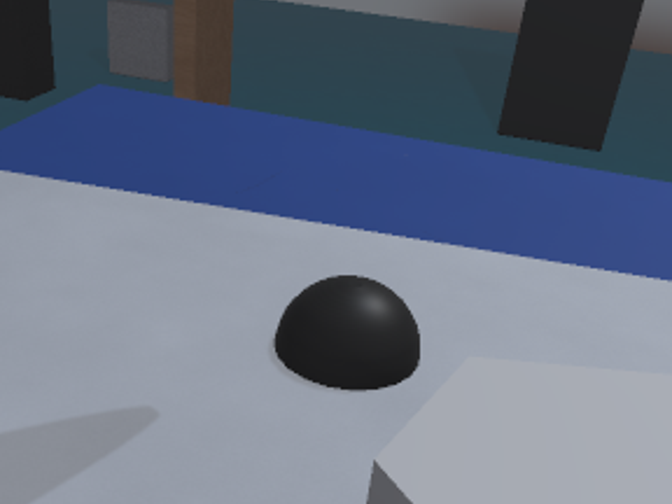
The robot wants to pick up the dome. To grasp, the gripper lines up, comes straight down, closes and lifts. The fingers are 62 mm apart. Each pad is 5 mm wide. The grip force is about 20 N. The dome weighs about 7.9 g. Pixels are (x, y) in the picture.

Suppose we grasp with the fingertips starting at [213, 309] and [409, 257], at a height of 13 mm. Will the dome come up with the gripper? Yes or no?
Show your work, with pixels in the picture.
Way in: clear.
The fingers overlap it by 2 mm from their tips.
They meet a corner or a slope.
That's too steep for friction to hold.
Answer: No
